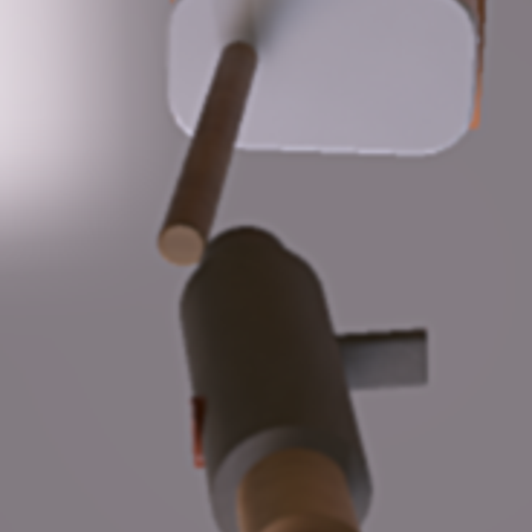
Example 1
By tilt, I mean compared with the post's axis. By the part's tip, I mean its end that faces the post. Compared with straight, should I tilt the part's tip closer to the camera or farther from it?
Closer to the camera.
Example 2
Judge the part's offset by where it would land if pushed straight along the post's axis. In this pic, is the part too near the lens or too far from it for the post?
Too near
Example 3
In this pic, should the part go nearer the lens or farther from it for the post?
Farther
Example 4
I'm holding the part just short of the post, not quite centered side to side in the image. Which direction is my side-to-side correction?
Leftward.
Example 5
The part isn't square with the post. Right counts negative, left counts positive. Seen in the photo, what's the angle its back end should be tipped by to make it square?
10.2°
